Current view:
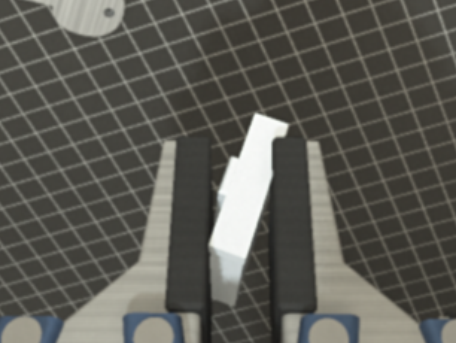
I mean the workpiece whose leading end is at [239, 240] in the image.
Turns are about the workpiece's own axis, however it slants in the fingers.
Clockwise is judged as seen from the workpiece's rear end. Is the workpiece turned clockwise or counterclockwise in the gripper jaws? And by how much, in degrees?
17.8° clockwise
